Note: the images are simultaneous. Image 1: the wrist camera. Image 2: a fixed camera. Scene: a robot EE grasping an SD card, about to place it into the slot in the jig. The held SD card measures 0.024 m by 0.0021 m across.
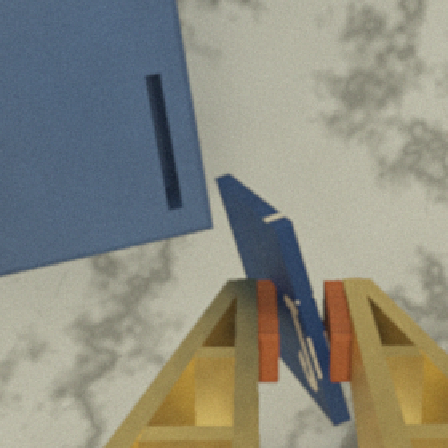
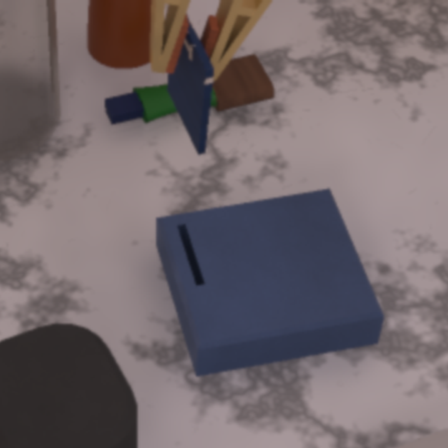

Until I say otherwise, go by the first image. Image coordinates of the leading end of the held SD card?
[247, 258]
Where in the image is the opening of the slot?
[164, 143]
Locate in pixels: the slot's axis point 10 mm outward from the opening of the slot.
[175, 158]
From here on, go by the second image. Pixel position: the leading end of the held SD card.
[186, 121]
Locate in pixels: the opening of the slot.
[190, 254]
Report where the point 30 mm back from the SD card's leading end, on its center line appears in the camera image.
[192, 40]
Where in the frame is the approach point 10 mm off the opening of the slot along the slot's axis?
[191, 231]
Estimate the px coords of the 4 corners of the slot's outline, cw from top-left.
[176, 225], [185, 223], [205, 284], [196, 285]
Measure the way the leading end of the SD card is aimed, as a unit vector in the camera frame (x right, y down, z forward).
[0.00, 0.48, 0.88]
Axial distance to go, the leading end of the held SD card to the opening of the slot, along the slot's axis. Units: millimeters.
49 mm
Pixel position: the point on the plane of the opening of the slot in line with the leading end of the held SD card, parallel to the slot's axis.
[182, 246]
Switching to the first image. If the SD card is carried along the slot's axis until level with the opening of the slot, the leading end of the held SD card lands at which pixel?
[177, 161]
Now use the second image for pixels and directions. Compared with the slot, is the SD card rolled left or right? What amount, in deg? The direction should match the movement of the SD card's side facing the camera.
right, 7 deg
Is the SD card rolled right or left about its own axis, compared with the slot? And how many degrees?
right, 7 deg
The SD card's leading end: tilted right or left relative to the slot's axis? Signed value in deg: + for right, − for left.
-2
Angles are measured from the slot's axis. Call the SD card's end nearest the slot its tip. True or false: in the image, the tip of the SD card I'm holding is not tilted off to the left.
False
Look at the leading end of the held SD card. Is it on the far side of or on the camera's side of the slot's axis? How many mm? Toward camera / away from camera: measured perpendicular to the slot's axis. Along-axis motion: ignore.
far side, 3 mm
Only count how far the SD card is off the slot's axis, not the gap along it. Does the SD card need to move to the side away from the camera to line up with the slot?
No
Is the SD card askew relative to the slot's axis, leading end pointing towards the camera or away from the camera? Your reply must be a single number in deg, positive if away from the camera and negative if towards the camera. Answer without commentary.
+6
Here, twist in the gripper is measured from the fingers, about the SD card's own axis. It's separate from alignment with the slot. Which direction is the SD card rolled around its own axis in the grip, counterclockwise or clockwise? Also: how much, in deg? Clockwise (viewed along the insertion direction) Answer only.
counterclockwise, 17 deg
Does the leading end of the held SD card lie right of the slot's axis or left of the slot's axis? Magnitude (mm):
left, 3 mm
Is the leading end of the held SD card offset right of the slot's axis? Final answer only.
no
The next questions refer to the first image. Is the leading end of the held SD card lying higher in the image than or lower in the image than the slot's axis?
lower
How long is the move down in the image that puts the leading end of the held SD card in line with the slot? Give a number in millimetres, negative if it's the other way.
-4
